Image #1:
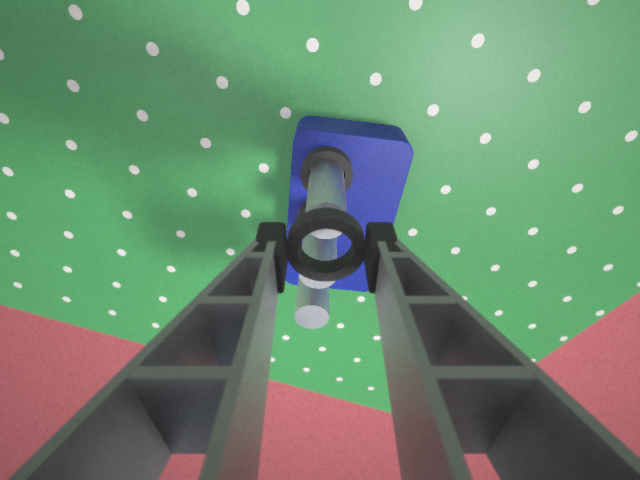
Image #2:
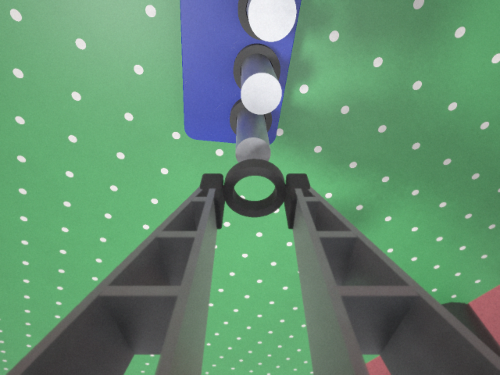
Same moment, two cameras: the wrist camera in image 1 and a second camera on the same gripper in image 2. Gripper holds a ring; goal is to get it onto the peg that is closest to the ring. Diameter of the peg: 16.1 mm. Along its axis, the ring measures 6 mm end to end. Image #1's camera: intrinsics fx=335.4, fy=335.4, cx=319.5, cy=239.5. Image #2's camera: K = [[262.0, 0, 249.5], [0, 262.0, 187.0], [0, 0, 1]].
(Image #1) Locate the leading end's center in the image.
(325,240)
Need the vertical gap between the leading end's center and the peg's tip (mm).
17.8 mm
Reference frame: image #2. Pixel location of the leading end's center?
(254,184)
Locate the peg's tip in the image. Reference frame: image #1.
(326,221)
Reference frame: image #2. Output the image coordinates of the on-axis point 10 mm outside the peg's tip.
(253,165)
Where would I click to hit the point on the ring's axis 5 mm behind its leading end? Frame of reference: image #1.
(325,249)
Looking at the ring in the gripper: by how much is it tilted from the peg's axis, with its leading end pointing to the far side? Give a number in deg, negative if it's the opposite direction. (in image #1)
0
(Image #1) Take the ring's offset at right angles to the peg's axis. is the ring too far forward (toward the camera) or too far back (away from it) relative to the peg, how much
too far forward, 4.4 mm
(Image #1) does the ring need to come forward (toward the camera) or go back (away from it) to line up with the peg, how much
back, 4.4 mm
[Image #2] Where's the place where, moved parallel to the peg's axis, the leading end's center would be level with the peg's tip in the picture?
(253,162)
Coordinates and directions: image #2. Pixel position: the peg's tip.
(253,153)
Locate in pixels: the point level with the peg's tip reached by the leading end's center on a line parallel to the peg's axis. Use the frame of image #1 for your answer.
(326,211)
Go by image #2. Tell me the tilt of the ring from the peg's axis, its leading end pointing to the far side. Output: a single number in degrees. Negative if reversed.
0
